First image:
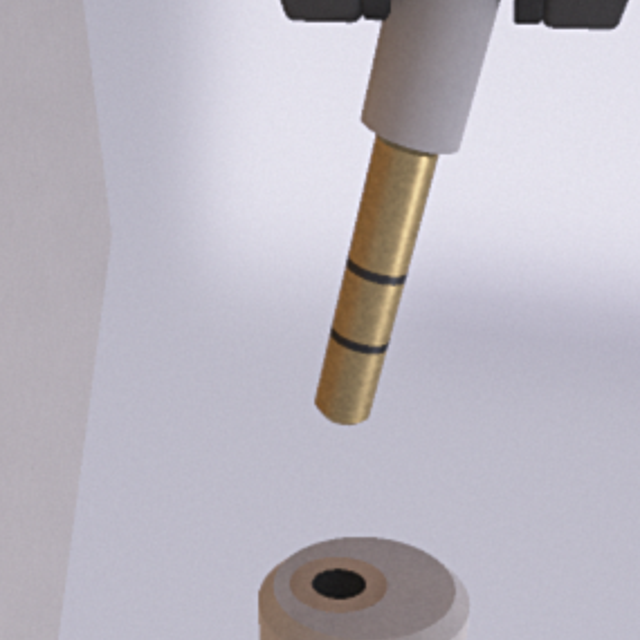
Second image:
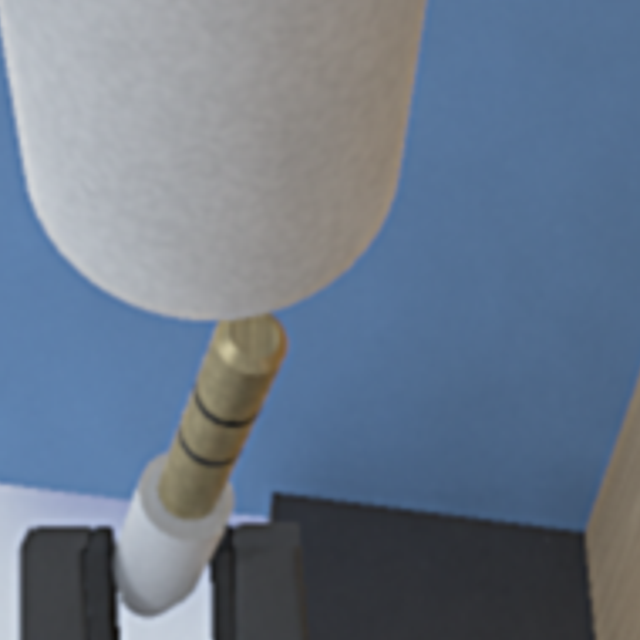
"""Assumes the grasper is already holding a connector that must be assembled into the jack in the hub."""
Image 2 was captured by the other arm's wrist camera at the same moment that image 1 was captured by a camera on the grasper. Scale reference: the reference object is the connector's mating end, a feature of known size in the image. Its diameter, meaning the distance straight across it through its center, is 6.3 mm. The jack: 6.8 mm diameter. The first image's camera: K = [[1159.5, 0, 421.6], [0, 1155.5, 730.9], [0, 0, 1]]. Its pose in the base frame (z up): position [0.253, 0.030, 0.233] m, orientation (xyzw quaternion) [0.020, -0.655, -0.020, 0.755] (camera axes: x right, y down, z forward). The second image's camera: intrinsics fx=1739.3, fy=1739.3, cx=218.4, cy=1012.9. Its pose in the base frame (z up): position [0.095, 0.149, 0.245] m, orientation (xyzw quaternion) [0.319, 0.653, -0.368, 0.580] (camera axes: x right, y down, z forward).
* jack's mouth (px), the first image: (338,584)
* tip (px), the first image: (340,415)
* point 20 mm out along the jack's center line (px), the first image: (341,436)
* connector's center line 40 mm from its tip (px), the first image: (439,16)
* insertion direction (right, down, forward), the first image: [-0.06, 0.75, 0.66]
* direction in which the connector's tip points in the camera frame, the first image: [-0.27, 0.72, 0.64]
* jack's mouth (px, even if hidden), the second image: (257,166)
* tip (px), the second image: (254,333)
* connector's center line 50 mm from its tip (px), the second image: (152,576)
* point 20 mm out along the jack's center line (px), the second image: (252,324)
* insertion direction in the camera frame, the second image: [0.00, -0.17, -0.98]
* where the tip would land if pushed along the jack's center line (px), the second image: (260,159)
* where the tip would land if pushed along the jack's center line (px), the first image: (337,581)
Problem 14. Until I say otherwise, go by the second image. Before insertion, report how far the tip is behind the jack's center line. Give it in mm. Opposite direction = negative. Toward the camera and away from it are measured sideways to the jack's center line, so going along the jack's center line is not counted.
0.6
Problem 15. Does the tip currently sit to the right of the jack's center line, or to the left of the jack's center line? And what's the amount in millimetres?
right, 0.2 mm
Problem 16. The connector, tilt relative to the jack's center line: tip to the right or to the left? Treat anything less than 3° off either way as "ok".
right
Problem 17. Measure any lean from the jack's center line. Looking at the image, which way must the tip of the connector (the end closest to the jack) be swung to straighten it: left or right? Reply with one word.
left
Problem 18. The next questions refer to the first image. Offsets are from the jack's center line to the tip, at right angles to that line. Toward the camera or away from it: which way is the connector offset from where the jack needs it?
Away
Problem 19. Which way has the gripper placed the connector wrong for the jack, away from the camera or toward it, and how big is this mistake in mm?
Away from the camera, 0.6 mm.
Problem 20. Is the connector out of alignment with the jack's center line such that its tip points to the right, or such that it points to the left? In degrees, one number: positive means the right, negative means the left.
-12
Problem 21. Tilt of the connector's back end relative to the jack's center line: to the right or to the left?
right
